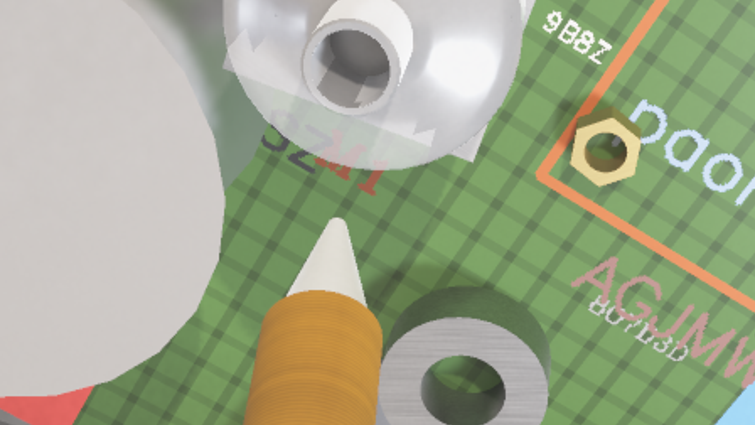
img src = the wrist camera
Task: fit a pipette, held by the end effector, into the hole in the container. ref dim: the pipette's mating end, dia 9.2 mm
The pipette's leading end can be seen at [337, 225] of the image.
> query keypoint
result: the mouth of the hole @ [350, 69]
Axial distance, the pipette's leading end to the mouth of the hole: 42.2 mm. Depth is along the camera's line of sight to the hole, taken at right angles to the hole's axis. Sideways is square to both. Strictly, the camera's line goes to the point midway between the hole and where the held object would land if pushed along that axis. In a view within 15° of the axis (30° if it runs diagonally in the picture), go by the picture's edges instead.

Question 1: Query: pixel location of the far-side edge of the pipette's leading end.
[333, 231]

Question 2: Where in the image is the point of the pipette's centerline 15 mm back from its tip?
[324, 320]

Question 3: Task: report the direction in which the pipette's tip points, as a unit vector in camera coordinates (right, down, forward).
[-0.04, -0.66, 0.75]

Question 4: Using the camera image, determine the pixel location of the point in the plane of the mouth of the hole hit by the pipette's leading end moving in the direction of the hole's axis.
[383, 112]

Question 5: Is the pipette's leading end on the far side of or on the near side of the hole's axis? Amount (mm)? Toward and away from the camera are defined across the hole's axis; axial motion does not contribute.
far side, 3.2 mm

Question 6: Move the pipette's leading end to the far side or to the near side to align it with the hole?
near side

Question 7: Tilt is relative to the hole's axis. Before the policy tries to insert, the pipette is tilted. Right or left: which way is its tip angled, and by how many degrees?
Left, 9.2 degrees

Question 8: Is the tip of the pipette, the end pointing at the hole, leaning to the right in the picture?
No

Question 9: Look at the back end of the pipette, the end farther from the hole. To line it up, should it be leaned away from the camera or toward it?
Toward it
